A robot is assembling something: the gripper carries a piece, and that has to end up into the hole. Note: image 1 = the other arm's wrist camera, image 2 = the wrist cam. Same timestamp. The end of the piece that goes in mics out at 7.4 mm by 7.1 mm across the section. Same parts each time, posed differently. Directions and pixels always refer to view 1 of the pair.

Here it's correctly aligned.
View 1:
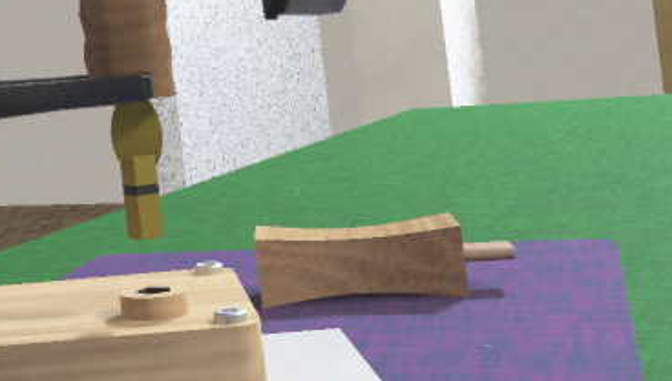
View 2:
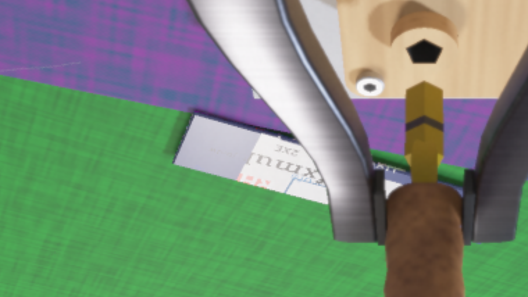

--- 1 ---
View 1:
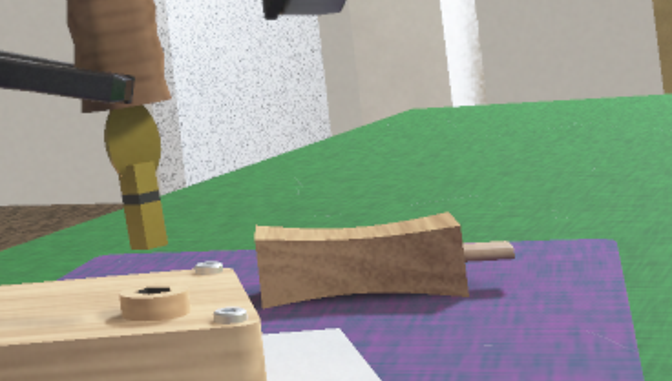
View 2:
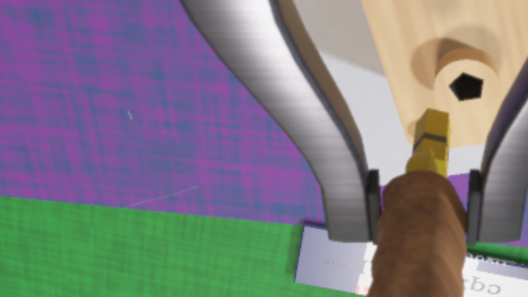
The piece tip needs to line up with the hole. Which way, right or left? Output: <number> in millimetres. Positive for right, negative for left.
-0.3
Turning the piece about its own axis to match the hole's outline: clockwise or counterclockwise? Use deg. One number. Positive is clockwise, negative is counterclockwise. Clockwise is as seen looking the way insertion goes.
+9
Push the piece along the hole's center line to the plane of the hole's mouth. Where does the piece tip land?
(155, 296)
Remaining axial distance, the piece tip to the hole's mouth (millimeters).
10.0 mm

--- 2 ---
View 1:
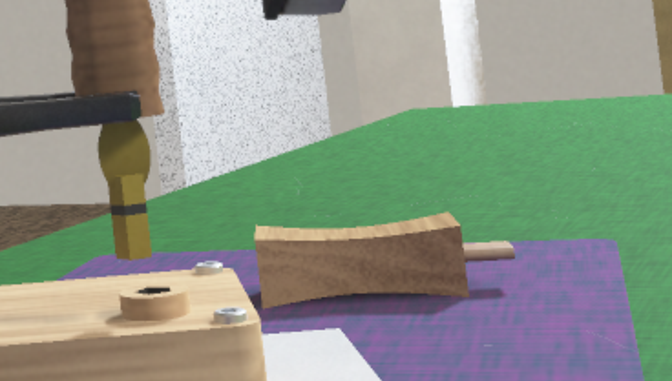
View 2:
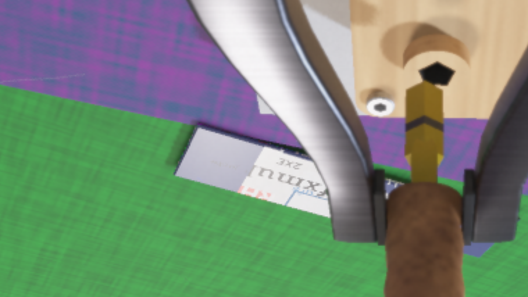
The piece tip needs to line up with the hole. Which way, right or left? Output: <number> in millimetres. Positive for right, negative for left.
+2.9
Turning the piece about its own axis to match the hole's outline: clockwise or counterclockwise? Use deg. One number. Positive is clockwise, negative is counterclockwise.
+1
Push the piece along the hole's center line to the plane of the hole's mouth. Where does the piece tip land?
(139, 294)
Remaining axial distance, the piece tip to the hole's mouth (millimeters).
7.5 mm

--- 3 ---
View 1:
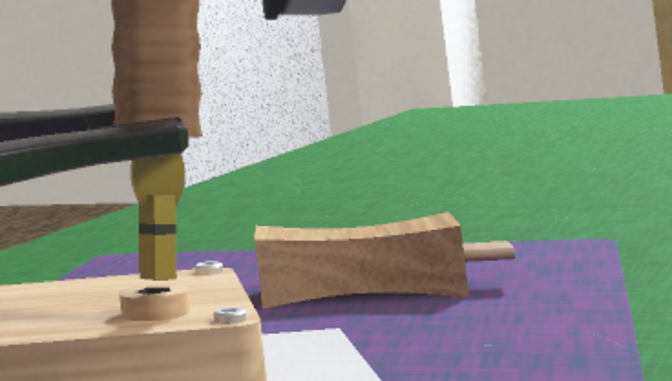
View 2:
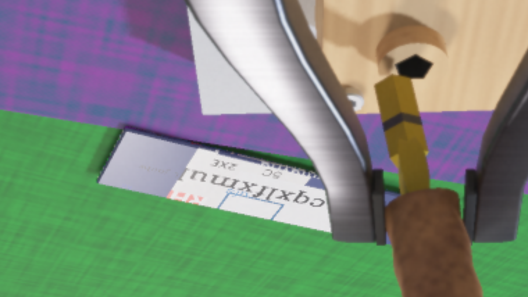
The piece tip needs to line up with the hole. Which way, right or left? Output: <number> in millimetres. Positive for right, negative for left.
-1.3
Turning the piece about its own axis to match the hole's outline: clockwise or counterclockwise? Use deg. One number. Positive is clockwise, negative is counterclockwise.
+6
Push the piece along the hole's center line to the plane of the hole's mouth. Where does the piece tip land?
(160, 294)
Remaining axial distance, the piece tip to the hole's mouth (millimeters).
3.0 mm

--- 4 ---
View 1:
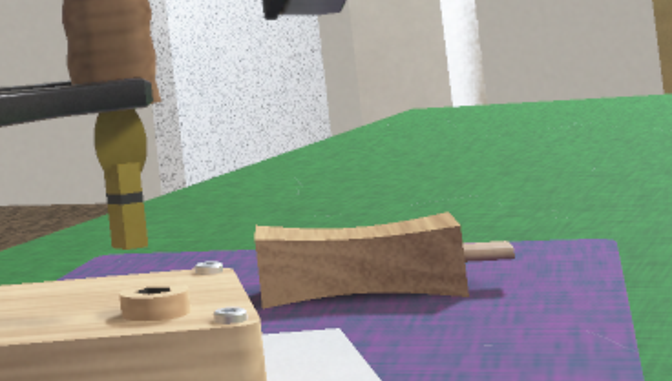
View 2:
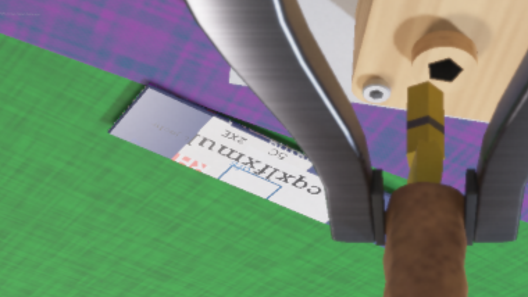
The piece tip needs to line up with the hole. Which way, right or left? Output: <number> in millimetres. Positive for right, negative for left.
+3.4
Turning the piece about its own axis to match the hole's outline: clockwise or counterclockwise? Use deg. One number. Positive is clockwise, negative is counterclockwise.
+2
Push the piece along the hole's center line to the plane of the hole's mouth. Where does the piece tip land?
(137, 297)
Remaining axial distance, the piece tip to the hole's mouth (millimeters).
10.0 mm

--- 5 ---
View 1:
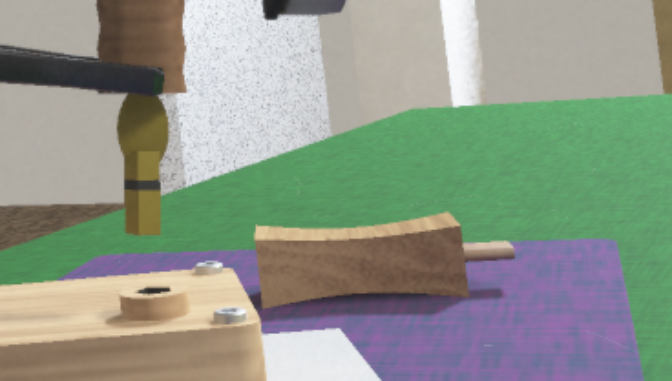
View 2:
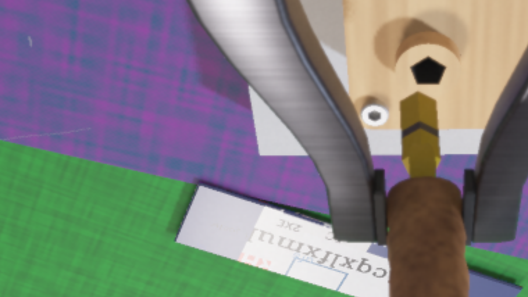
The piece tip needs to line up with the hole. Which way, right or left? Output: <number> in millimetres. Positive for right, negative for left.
+0.5
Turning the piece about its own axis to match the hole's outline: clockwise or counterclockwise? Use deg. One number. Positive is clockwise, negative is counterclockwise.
0
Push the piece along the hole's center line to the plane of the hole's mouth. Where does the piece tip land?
(151, 292)
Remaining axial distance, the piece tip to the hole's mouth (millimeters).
11.9 mm
